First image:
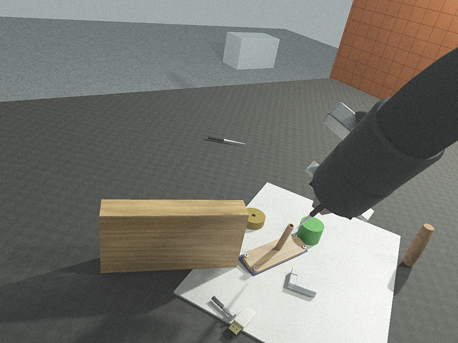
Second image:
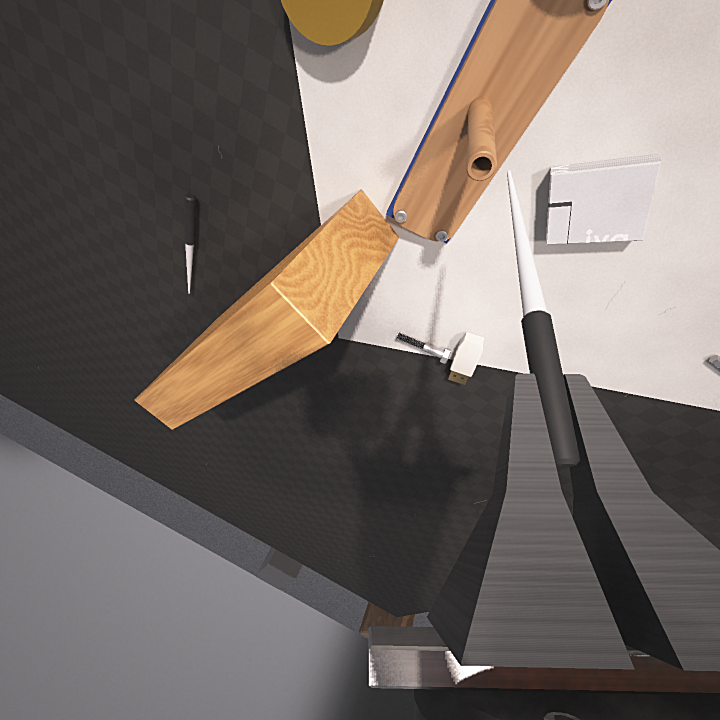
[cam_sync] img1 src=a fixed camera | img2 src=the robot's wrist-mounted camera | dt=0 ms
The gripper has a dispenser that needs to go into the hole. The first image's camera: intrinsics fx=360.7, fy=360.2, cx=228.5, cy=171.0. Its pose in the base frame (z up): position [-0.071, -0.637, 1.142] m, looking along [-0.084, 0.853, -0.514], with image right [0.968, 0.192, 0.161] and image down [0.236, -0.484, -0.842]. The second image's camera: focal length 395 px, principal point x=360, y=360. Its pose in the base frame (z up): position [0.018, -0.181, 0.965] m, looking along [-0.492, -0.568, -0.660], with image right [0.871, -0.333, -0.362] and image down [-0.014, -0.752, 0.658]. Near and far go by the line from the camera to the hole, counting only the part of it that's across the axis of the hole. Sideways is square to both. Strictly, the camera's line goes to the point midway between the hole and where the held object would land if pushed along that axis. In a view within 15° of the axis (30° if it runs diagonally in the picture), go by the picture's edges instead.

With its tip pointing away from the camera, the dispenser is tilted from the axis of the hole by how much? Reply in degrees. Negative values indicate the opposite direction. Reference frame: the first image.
18
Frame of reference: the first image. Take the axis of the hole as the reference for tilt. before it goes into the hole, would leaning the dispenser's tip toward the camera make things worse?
no
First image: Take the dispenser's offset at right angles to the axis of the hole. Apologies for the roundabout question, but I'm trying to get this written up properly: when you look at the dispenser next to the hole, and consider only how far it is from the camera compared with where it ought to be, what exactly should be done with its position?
Move it farther from the camera
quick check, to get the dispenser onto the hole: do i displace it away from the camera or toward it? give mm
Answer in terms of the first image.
away from the camera, 1 mm
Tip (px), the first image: x=296, y=228
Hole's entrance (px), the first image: x=291, y=225
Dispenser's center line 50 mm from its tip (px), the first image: x=311, y=215
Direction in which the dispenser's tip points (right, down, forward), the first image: [-0.22, 0.47, 0.86]
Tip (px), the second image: x=508, y=171
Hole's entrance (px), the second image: x=481, y=166
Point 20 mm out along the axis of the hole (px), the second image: x=482, y=197
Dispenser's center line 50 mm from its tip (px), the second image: x=534, y=311
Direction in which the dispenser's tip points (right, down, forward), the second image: [0.01, -0.92, 0.39]
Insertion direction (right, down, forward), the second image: [0.19, -0.75, 0.64]
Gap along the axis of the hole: 0.002 m
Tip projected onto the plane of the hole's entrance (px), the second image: x=508, y=168
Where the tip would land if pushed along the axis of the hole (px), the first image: x=296, y=229
